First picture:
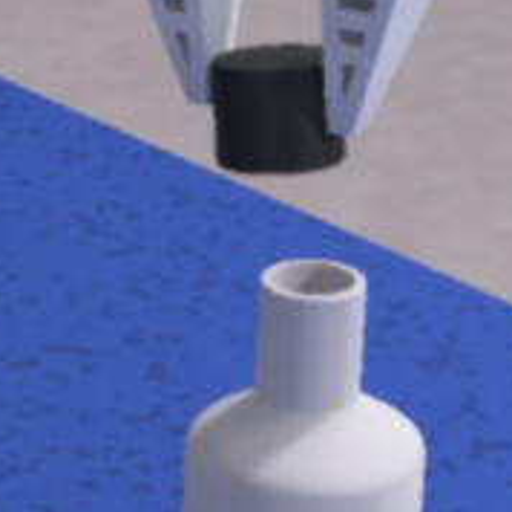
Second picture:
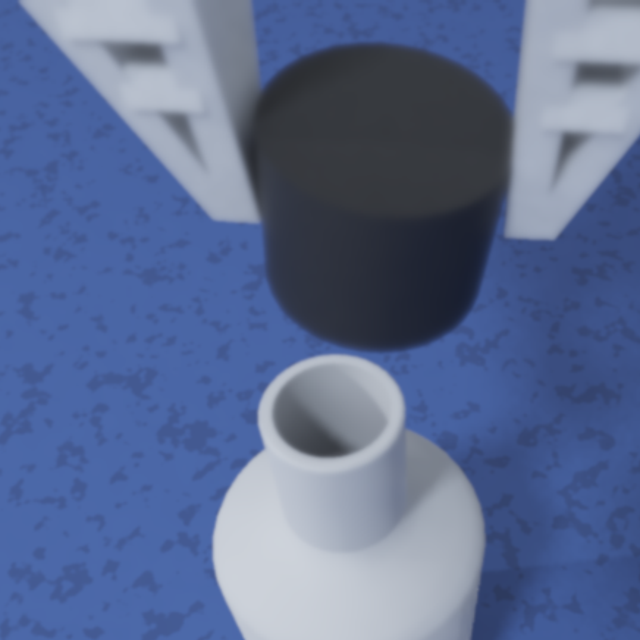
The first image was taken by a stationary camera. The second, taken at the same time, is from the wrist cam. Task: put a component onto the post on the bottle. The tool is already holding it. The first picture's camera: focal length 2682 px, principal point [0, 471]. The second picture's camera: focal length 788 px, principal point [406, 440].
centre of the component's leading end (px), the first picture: [280, 160]
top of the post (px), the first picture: [313, 278]
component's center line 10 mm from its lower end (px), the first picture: [278, 93]
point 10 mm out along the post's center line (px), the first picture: [316, 216]
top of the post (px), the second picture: [331, 408]
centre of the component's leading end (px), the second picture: [374, 268]
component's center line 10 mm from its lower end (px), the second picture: [382, 180]
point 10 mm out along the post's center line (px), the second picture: [322, 346]
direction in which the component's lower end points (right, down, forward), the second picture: [-0.10, 0.51, 0.86]
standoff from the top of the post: 18.3 mm
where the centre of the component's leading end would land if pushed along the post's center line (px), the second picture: [381, 394]
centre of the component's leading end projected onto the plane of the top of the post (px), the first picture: [275, 276]

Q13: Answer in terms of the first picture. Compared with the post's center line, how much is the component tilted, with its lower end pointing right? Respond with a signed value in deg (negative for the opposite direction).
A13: 4

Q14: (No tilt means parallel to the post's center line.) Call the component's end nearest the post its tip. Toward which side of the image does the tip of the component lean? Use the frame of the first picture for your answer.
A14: Right

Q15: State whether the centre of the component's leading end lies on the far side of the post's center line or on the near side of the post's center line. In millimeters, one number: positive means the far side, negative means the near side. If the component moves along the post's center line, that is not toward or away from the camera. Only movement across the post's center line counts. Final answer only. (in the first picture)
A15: 0.3

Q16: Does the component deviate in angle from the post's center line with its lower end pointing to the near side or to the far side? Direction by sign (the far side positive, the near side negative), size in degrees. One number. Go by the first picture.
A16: -6

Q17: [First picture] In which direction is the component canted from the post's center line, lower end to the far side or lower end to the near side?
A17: near side

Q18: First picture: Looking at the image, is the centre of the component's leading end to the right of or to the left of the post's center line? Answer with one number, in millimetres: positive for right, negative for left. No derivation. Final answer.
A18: -5.6

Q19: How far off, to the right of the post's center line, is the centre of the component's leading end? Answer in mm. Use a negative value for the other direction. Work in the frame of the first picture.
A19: -5.6
